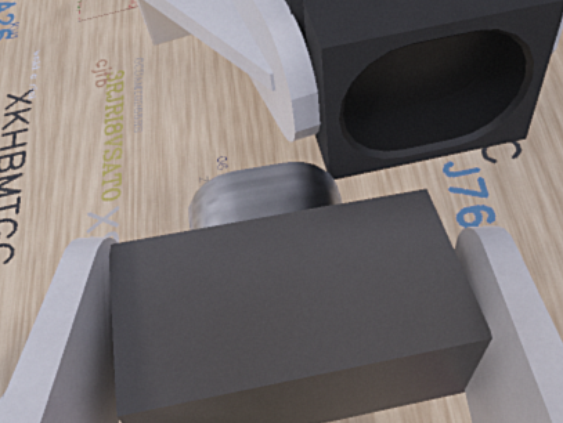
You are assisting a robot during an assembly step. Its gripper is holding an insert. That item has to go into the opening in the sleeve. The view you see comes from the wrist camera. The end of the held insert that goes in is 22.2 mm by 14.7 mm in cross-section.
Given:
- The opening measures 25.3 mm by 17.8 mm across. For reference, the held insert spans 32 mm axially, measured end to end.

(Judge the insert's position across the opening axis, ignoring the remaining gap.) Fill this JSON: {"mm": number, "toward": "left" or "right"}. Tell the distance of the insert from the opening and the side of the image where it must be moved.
{"mm": 27.4, "toward": "right"}
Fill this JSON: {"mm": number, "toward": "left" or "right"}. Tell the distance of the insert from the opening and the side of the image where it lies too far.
{"mm": 27.4, "toward": "left"}
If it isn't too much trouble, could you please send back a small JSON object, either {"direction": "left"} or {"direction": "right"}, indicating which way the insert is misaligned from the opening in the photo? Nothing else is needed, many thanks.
{"direction": "left"}
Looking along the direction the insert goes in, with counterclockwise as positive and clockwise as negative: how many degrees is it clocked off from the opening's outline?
-4°
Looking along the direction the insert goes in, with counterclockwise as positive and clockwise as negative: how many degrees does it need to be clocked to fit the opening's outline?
4°
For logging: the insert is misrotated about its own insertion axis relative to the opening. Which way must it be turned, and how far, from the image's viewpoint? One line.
counterclockwise 4 degrees
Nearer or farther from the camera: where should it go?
nearer
